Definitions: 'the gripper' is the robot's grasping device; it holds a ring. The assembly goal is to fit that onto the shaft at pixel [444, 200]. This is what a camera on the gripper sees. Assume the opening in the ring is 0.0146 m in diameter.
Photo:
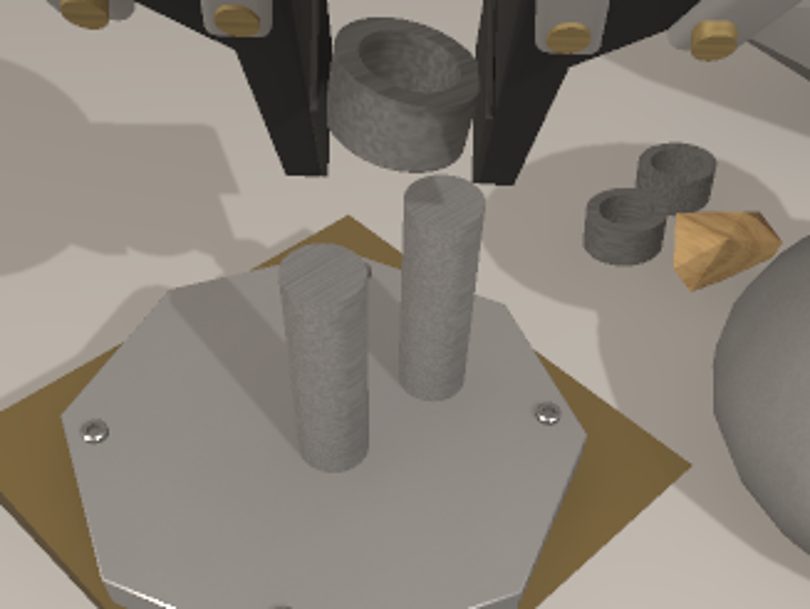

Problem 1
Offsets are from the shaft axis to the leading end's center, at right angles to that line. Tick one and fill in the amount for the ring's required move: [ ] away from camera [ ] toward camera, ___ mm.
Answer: Away from camera, 7.9 mm

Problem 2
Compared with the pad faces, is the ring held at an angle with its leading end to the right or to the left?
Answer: left

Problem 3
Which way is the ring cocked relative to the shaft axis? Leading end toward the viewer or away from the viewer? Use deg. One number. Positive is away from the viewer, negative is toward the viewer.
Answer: -1

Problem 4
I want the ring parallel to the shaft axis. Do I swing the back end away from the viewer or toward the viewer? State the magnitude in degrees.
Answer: 1° toward

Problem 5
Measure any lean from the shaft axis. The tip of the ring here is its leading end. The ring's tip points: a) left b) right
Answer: a

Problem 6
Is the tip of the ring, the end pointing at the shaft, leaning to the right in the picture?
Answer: No

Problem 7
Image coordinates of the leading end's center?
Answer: (395, 128)

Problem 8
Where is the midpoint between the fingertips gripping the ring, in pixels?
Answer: (402, 113)

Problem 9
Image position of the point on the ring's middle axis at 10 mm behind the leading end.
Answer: (409, 61)

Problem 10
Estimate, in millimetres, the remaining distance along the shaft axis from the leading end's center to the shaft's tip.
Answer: 17.5 mm

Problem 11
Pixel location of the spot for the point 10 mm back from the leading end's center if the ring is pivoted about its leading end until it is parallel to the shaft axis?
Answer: (396, 60)
